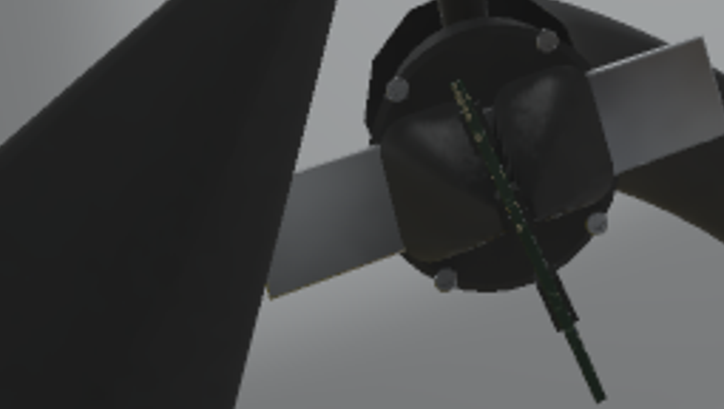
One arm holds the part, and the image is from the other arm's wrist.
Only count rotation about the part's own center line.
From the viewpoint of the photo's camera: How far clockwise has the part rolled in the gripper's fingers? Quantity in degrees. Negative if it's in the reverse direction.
-10
